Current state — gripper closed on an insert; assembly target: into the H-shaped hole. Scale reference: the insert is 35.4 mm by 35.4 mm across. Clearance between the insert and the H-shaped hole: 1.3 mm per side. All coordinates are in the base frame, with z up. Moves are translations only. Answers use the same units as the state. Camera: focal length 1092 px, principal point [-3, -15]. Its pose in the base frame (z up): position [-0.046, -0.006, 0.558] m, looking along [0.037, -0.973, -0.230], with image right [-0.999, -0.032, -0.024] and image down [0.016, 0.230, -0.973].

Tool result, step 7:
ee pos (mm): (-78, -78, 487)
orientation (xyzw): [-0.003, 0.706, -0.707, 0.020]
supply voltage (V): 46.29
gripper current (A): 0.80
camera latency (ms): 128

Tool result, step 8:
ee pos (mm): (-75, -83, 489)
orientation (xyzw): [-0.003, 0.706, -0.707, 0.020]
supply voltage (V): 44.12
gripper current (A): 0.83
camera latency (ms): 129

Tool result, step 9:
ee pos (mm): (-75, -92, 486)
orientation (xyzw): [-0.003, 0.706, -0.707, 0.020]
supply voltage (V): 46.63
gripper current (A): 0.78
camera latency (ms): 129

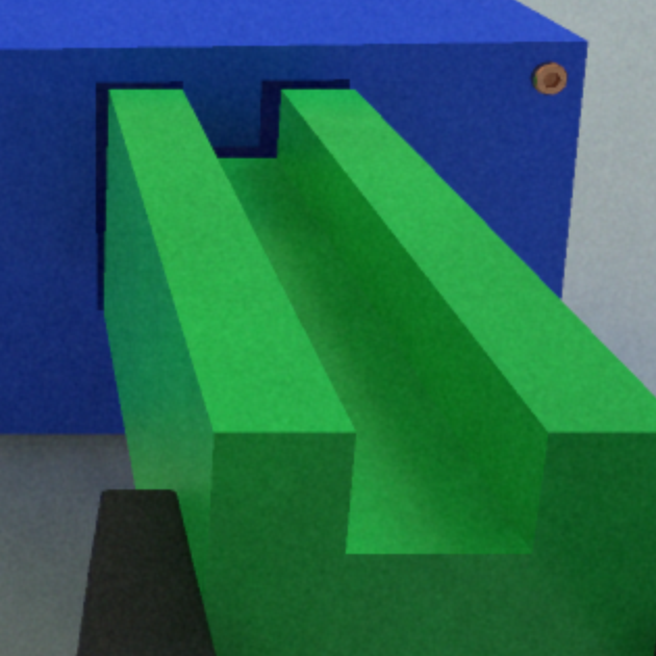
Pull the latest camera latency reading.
129 ms

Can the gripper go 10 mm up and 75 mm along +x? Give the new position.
(0, -92, 496)

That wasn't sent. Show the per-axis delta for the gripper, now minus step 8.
(0, -9, -3)
